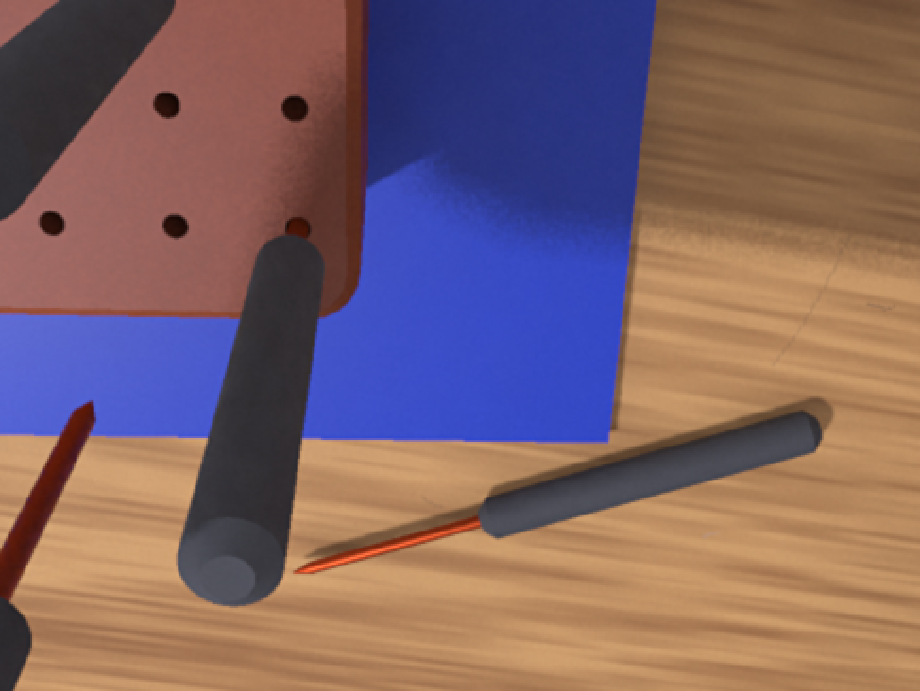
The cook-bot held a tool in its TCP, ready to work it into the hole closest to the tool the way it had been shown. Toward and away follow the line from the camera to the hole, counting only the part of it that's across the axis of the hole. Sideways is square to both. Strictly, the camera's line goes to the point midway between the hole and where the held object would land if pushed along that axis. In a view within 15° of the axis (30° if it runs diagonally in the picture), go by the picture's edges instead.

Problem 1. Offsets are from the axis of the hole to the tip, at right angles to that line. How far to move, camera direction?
4.7 mm toward the camera.

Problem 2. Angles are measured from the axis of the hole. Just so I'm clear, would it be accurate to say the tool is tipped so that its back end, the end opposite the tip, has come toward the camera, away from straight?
Yes

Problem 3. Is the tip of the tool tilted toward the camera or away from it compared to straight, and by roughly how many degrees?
Away from the camera, 1.7°
